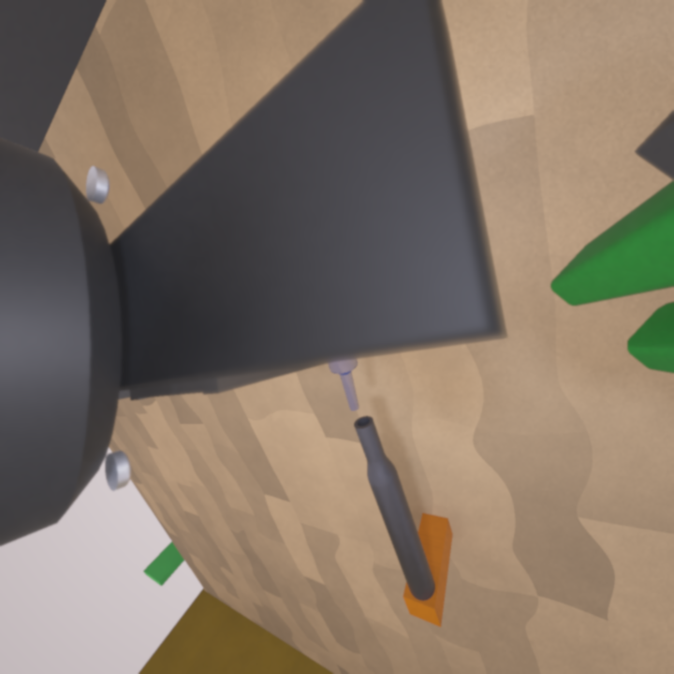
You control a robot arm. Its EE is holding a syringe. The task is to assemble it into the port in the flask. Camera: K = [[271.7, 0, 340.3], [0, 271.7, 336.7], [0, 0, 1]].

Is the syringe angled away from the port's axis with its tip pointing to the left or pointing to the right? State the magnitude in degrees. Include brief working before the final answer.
Tip at (354,407)
20 mm back along its center line: (345,372)
If it were straight, that would be at (341,371)
The difference has a component of 3.5 px to the right
At about 2.18 px/mm, that's 3.5 / 2.18 = 1.6 mm
Its tail end leans asin(1.6 / 20) = 5° that way, so its tip points to the left
Answer: Left, 5°

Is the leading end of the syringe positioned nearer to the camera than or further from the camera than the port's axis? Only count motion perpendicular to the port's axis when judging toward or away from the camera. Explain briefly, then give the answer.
Tip at (354,407), port at (363,422)
Gap along the axis ≈ 11.4 mm
Pushed straight in, it lands at (361,427)
Its miss has a component of 4.4 px nearer to the camera
Scale that way ≈ 1.16 px/mm
Offset = 4.4 / 1.16 = 3.8 mm
Answer: Nearer

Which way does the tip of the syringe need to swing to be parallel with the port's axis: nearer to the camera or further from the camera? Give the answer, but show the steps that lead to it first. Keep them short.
Tip at (354,407)
20 mm back along its center line: (345,372)
If it were straight, that would be at (341,371)
The difference has a component of 1.7 px nearer to the camera
At about 0.82 px/mm, that's 1.7 / 0.82 = 2.1 mm
Its tail end leans asin(2.1 / 20) = 6° that way, so its tip points further from the camera
Answer: Nearer
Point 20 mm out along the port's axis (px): (351,388)
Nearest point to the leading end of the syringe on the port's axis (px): (356,403)
